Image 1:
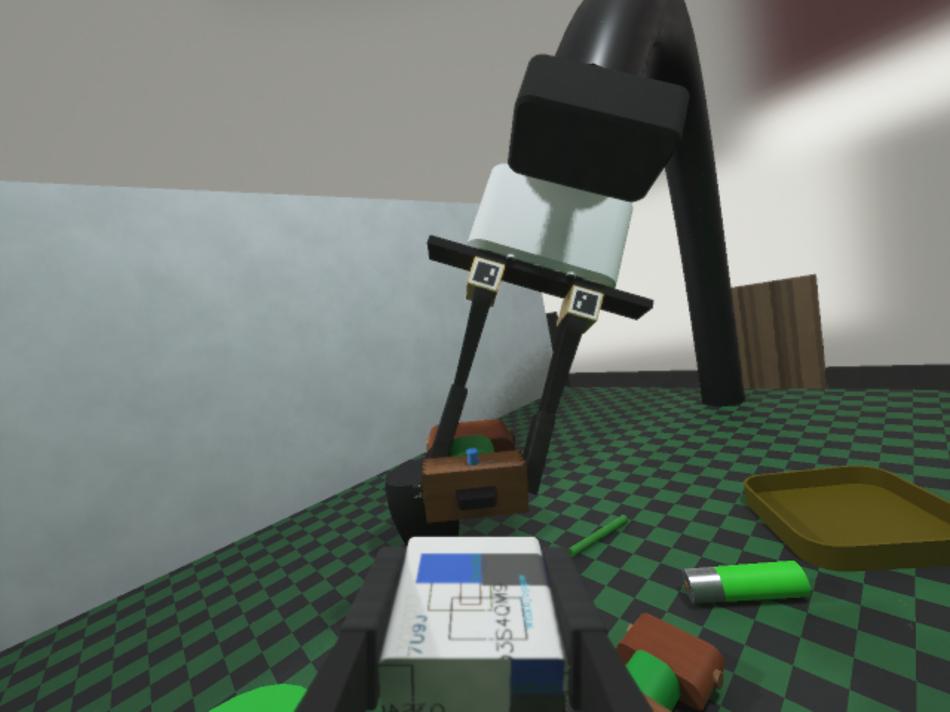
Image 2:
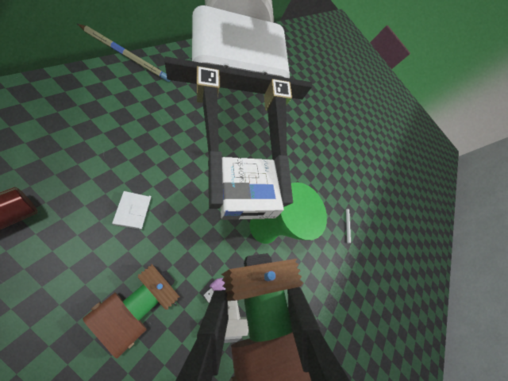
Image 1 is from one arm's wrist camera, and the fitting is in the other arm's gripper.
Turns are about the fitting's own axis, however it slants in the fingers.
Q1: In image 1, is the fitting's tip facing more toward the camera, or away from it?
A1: Toward

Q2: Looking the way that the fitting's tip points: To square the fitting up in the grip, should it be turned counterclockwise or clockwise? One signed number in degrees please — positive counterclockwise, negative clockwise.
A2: 20

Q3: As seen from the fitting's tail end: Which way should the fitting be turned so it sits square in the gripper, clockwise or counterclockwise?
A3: Counterclockwise

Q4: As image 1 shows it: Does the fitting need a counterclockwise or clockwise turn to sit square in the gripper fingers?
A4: Clockwise
